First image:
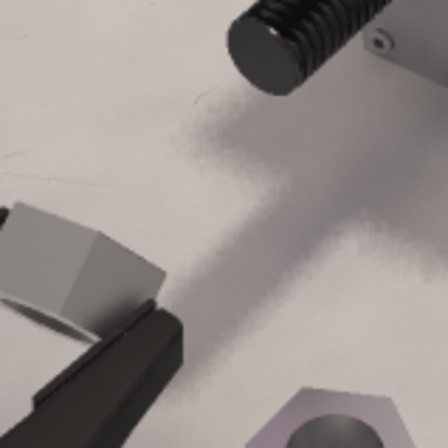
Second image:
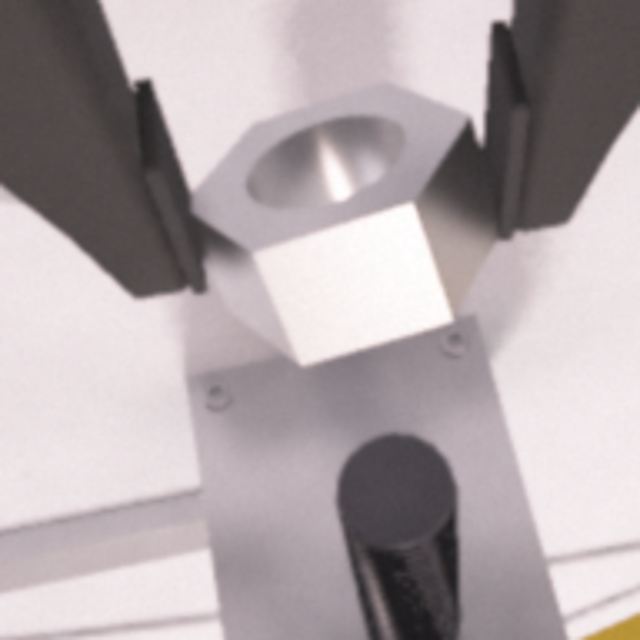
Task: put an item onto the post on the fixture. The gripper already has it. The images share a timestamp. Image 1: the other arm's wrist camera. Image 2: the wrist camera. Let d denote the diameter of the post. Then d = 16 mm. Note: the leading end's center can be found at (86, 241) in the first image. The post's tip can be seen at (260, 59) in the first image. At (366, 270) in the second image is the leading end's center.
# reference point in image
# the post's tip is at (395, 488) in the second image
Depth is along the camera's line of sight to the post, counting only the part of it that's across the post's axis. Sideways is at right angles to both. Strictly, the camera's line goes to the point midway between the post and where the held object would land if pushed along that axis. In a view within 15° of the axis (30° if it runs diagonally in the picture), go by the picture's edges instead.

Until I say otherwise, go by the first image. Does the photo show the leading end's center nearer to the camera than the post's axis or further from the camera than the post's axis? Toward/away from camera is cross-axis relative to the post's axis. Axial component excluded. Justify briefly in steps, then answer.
The first image: leading end at (86, 241), post at (260, 59)
The second image: leading end at (366, 270), post at (395, 488)
Let g be the gap along the axis, d the offset away from the first image's camera, and s the offset downward in the first image
s ≈ 3.3 mm
In the first image it looks 39.1 mm out along the axis: 0.82 g + 0.57 d = 39.1
In the second image it looks 21.8 mm out along the axis: 0.36 g + 0.8 d + 0.49 s = 21.8
Solving: g = 43.9 mm, d = 5.5 mm
Final answer: further

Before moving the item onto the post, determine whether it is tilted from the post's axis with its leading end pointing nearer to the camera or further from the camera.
nearer

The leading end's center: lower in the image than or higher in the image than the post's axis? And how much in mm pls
3.3 mm lower

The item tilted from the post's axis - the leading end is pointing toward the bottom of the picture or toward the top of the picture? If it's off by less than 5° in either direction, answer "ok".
up
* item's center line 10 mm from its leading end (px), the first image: (58, 300)
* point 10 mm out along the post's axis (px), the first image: (222, 92)
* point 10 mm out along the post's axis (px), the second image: (391, 457)
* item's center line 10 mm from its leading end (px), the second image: (336, 190)
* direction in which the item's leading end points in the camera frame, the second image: [0.28, 0.81, 0.51]
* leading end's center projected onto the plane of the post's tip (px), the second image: (389, 442)
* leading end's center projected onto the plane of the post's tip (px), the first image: (259, 86)

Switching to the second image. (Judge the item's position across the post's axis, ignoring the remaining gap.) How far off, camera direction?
6.3 mm too far from the camera.

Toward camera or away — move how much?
6.3 mm toward the camera.
